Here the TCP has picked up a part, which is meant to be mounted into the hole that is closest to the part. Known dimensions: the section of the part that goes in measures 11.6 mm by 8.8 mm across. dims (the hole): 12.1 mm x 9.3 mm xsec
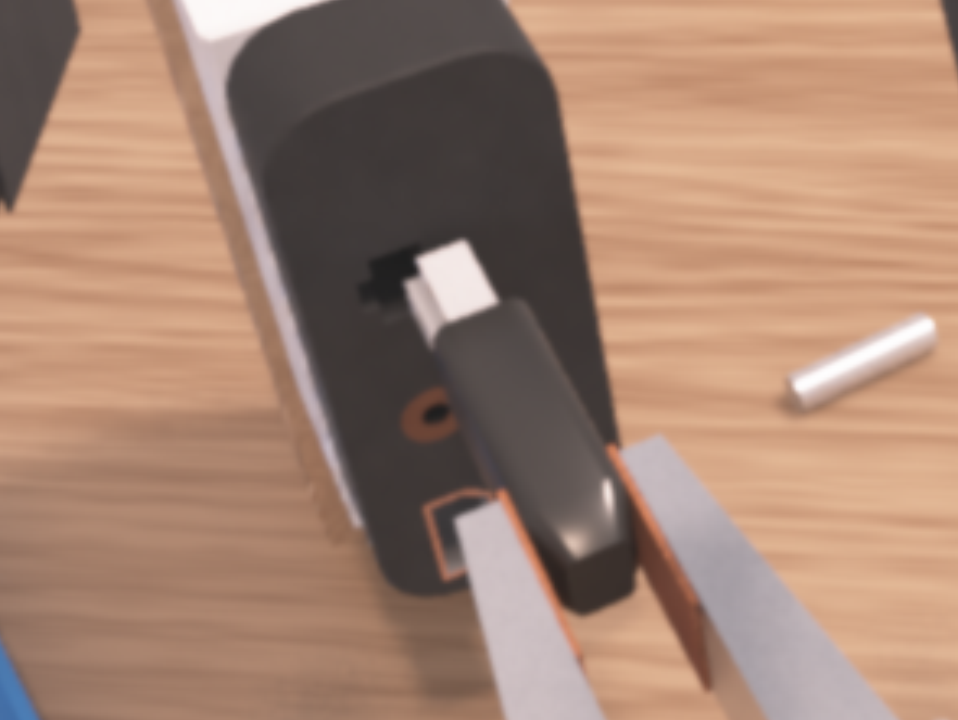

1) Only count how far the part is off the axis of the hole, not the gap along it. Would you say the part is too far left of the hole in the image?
No

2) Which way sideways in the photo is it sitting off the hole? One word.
right
